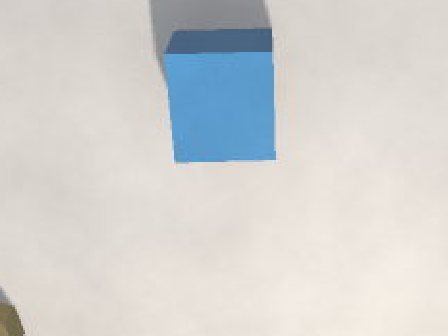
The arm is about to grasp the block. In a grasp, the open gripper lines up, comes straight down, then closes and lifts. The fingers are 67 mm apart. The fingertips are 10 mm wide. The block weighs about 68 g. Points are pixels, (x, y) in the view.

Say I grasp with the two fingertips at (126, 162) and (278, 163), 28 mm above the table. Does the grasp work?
No.
